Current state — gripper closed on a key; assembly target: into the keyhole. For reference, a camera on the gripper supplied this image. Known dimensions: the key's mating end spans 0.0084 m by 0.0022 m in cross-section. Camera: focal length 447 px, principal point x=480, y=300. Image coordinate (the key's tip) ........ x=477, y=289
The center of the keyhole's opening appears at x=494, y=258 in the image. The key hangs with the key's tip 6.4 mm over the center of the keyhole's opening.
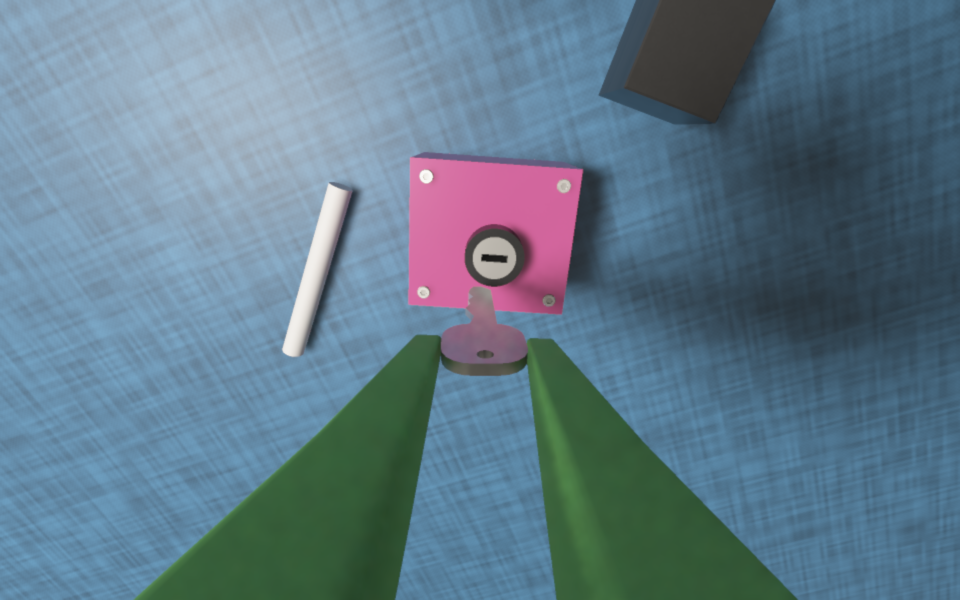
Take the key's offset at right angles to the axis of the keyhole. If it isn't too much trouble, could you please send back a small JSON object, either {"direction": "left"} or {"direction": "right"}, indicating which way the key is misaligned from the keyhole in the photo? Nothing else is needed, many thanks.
{"direction": "left"}
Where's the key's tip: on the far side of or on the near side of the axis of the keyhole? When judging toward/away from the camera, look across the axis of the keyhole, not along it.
Far side
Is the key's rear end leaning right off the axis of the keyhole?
Yes
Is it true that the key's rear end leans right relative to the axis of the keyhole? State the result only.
Yes
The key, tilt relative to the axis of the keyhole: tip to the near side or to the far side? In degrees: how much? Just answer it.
Near side, 1°
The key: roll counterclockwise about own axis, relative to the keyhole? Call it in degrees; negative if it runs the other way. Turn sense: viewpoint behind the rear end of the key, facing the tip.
2
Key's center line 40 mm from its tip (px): x=483, y=348
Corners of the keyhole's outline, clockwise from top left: x=481, y=253, x=507, y=255, x=507, y=263, x=480, y=261
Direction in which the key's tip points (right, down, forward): [-0.05, -0.38, 0.92]
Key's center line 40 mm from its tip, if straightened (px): x=474, y=344
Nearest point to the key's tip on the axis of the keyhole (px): x=494, y=263
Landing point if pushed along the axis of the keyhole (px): x=477, y=283
